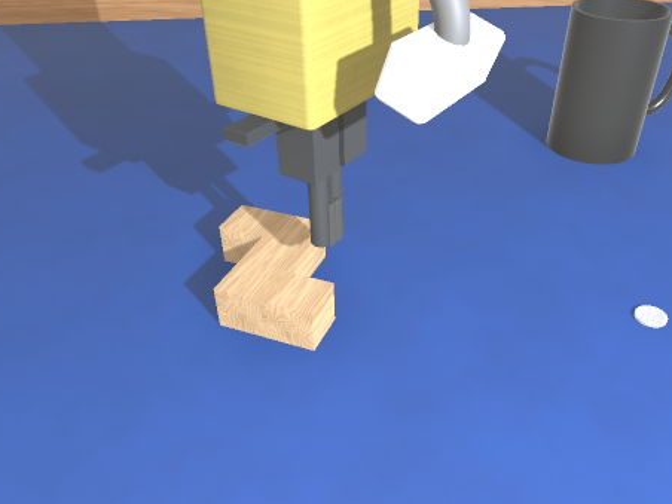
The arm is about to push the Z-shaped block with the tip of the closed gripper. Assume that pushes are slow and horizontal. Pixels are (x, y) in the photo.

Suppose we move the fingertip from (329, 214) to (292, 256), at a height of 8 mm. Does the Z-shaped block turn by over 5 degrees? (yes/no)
no
